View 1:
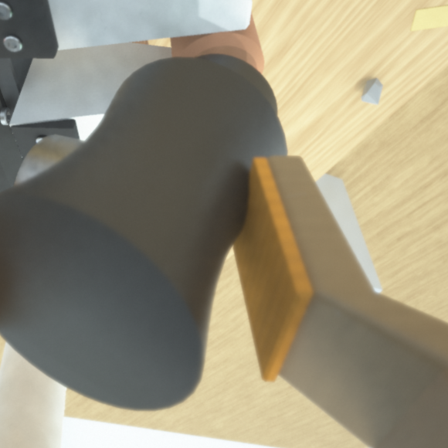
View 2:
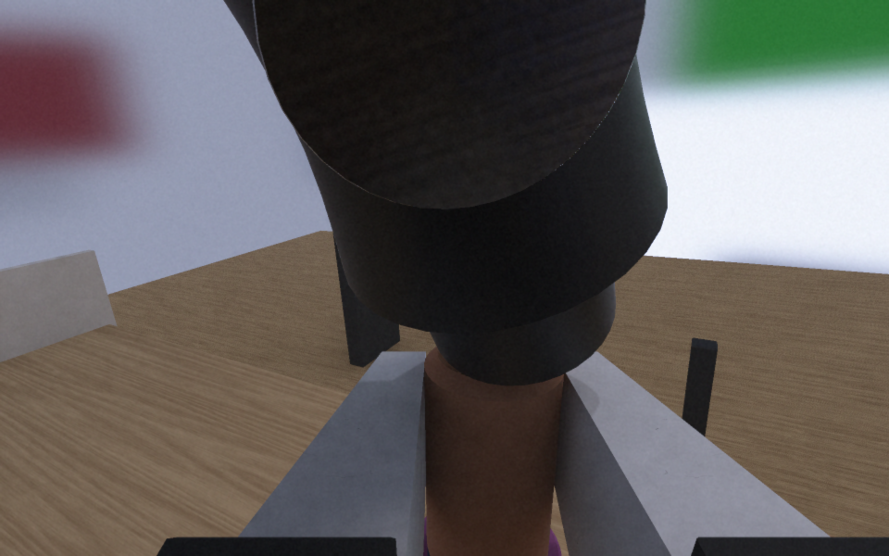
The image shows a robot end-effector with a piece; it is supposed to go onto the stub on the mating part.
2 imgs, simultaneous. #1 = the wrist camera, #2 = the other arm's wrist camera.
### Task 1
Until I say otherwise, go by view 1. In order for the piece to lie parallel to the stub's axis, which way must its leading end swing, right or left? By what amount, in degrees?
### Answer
left, 21.3°
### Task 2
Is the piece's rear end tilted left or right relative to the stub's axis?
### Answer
left
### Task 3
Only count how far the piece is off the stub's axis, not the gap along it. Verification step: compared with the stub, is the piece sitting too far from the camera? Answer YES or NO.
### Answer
YES
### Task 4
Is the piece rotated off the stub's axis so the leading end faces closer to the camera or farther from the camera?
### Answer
farther
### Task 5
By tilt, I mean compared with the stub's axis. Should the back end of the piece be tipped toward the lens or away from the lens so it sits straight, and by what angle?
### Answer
Away from the lens, 23.0°
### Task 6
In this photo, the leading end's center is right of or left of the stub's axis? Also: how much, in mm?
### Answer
left, 1 mm
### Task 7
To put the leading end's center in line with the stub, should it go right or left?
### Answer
right
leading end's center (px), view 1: (219, 109)
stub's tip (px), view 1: (219, 76)
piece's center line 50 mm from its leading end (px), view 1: (122, 240)
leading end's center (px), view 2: (519, 307)
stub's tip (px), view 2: (493, 351)
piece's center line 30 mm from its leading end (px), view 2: (466, 119)
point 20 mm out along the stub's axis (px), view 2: (498, 222)
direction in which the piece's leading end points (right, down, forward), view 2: [0.29, 0.69, 0.66]
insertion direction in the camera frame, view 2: [0.00, 0.95, 0.30]
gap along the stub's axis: 8 mm
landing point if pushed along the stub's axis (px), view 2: (516, 354)
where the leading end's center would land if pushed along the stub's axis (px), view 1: (215, 87)
